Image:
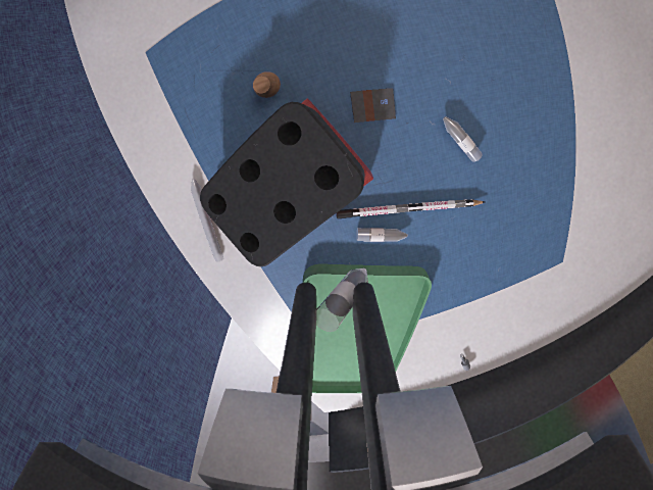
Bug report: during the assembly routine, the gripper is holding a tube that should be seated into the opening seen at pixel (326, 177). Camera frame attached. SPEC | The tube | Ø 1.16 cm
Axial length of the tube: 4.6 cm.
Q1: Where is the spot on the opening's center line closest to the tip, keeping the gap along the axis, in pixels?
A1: x=316, y=187

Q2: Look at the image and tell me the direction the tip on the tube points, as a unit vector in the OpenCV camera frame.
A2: [0.44, -0.35, 0.83]

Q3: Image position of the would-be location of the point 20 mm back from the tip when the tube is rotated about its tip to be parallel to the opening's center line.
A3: x=362, y=290

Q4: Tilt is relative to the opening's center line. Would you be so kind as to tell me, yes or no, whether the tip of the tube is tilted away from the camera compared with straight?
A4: No

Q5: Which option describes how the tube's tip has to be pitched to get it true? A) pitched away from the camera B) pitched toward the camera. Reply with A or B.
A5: A

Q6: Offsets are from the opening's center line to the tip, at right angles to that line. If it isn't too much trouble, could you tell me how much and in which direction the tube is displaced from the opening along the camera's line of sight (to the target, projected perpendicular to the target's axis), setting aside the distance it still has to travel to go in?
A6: 35.9 mm away from the camera

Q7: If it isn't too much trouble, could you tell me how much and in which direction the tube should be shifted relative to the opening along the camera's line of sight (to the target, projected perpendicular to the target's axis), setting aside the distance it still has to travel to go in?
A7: 35.9 mm toward the camera

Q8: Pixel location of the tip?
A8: x=364, y=270

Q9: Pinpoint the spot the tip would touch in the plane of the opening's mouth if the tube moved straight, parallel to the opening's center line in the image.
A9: x=365, y=247

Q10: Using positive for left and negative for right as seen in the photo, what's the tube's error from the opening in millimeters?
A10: -35.7 mm

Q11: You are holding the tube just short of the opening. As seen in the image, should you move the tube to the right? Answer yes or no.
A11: No

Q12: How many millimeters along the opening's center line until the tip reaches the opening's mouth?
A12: Can't tell exactly when looking along the axis: probably 28 to 45 mm. A side view would settle it.

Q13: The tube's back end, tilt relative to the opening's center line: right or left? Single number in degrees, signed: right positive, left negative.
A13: -17
